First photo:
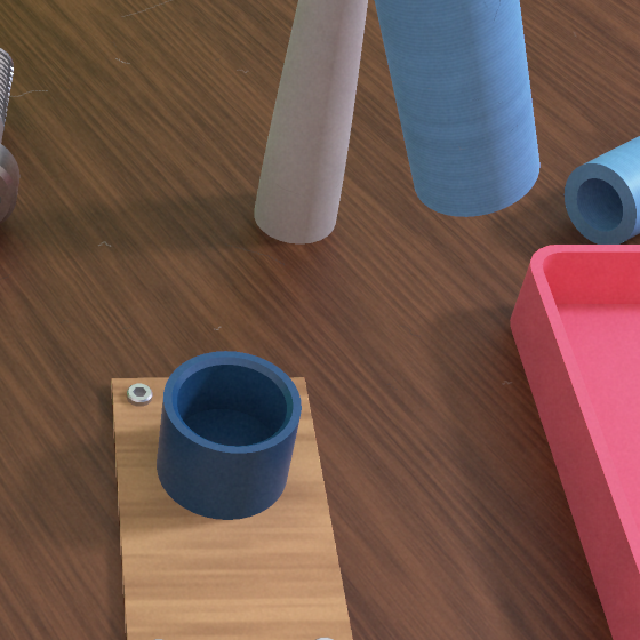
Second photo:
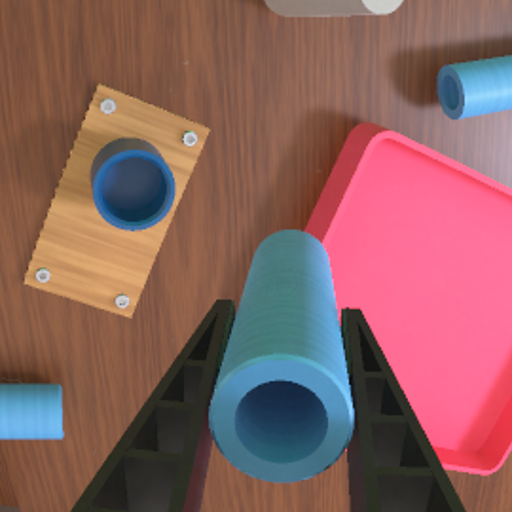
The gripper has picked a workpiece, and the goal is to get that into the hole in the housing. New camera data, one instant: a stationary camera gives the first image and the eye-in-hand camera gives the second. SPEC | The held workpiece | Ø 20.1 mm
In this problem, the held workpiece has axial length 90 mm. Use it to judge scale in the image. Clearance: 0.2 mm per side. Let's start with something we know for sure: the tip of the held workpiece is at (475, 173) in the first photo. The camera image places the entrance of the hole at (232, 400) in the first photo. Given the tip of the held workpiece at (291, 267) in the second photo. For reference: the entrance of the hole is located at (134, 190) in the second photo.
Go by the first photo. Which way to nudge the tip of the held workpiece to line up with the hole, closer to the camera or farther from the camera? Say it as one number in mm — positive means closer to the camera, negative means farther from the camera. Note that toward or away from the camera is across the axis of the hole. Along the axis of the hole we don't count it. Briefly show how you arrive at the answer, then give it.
The first photo: tip at (475, 173), hole at (232, 400)
The second photo: tip at (291, 267), hole at (134, 190)
Let g be the gap along the axis, d the offset away from the first photo's camera, and s the offset to the right in the first photo
s ≈ 32.4 mm
In the first photo it looks 42.9 mm out along the axis: 0.68 g + 0.73 d - 0.07 s = 42.9
In the second photo it looks 30.4 mm across the axis (right is positive): 0.86 d + 0.51 s = 30.4
Solving: g = 49.1 mm, d = 16.1 mm
Final answer: 16.1

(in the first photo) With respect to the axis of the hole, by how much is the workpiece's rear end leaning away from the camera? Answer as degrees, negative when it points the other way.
-7

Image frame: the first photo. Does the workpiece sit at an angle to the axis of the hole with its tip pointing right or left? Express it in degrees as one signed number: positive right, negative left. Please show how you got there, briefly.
Tip at (475, 173)
30 mm back along its center line: (450, 24)
If it were straight, that would be at (522, 13)
The difference has a component of 68.4 px left
At about 6.87 px/mm, that's 68.4 / 6.87 = 10.0 mm
Its rear end leans asin(10.0 / 30) = 19° that way, so its tip points right
Final answer: 19
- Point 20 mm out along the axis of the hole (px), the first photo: (244, 323)
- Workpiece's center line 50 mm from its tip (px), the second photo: (287, 330)
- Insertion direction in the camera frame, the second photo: [-0.33, -0.29, 0.90]
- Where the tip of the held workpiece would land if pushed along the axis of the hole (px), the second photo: (244, 212)
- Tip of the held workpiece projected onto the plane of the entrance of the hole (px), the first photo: (416, 377)
